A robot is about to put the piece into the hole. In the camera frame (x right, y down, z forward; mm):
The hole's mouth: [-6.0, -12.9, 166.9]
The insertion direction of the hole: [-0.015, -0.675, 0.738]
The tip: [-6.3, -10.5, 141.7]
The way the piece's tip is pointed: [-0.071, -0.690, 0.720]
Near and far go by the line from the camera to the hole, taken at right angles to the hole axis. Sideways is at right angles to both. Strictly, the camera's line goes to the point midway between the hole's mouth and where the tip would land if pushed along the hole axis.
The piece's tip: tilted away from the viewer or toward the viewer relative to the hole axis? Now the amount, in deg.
toward, 1°
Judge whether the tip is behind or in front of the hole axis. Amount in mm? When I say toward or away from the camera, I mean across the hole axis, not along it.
in front, 15.1 mm
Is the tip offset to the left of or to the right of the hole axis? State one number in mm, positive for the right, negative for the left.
-1.2
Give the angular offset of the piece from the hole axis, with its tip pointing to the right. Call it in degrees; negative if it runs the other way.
-3
